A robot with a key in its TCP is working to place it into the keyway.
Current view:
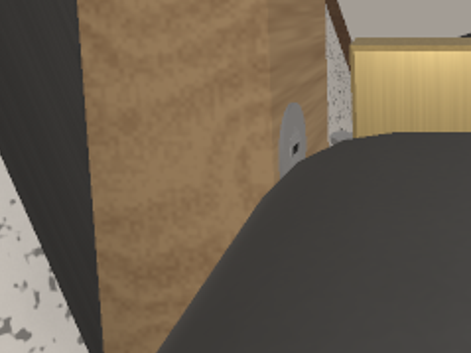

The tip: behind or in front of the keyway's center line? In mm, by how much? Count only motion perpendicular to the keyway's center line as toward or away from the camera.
Hard to tell from this view: probably between 10.0 mm in front and 2.0 mm behind. I'd look again from closer, or from another side.
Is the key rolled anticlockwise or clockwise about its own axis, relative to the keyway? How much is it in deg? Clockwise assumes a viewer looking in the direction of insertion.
Hard to tell from this view: probably between 3° clockwise and 34° anticlockwise. A closer look or another angle would help.
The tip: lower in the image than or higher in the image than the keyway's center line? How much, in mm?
higher, 3.5 mm
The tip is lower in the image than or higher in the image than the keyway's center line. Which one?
higher
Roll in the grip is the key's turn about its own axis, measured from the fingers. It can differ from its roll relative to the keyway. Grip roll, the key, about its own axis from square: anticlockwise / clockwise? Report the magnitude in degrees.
Can't tell exactly from this view: somewhere between 4° clockwise and 32° anticlockwise. I'd look again from closer, or from another side.
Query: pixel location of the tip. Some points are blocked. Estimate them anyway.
[330, 138]
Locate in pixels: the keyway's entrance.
[295, 149]
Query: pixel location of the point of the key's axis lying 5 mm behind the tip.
[345, 138]
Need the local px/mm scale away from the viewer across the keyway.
0.8
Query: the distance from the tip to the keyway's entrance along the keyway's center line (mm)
11.4 mm
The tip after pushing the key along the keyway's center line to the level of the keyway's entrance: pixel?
[294, 138]
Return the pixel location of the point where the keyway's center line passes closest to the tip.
[330, 149]
